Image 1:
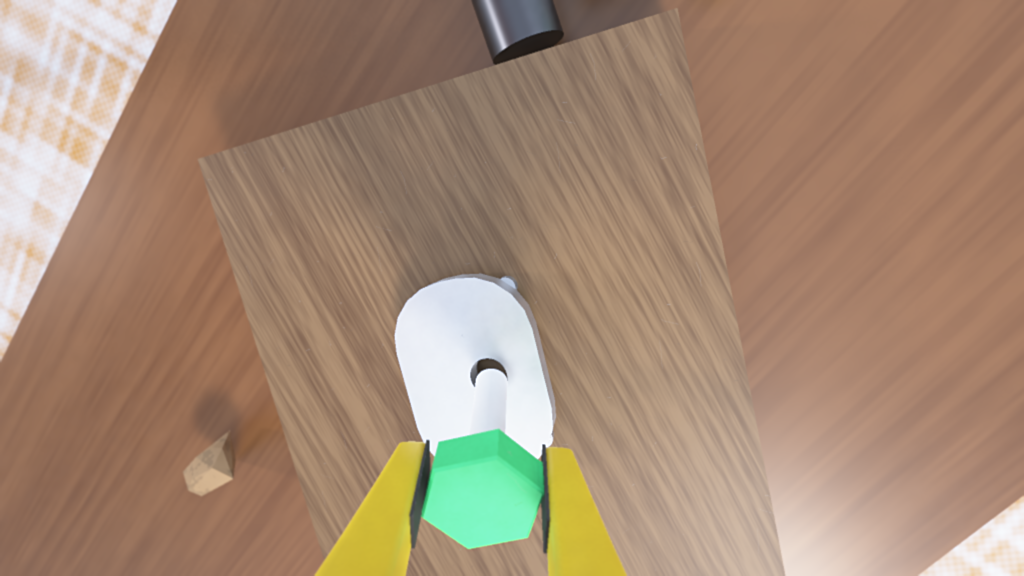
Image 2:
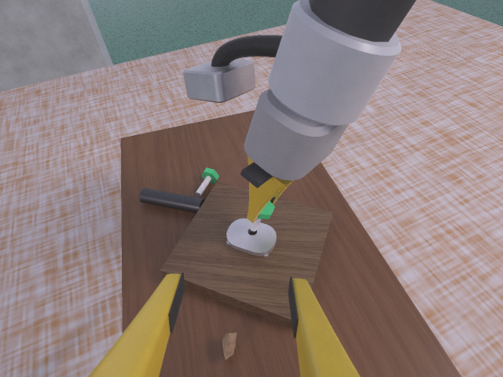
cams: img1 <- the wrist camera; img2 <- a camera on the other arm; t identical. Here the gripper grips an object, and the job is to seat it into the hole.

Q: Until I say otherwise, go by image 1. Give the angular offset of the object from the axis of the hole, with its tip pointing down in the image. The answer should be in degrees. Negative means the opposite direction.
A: -14
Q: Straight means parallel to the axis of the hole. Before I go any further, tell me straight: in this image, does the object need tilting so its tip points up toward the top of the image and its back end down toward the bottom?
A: No
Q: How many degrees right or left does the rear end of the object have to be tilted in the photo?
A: 11° left.
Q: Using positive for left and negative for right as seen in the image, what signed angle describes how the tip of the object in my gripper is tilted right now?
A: 11°
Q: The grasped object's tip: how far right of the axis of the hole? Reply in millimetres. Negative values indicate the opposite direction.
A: 1.7
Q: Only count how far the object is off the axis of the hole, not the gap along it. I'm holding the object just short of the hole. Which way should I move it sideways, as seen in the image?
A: Left.
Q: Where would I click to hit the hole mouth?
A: [488, 376]
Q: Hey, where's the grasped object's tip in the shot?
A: [491, 382]
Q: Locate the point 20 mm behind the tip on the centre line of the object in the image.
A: [487, 438]
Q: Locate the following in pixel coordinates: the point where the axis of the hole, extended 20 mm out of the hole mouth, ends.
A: [465, 408]
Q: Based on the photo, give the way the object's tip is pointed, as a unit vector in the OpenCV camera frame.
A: [0.01, -0.42, 0.91]
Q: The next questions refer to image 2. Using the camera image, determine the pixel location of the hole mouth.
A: [252, 231]
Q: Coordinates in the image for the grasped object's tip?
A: [253, 228]
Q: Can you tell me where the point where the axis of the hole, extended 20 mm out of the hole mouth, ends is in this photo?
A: [251, 220]
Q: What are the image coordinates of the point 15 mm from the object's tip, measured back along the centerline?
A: [257, 219]
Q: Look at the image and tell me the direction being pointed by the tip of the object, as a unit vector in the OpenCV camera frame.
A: [-0.26, 0.65, 0.71]
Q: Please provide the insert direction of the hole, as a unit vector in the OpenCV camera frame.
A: [0.05, 0.67, 0.74]
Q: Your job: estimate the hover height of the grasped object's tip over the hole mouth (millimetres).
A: 3.7
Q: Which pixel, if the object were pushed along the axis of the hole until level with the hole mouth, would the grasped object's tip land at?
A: [253, 230]
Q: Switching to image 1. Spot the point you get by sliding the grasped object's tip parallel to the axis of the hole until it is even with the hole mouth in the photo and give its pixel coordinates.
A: [495, 376]
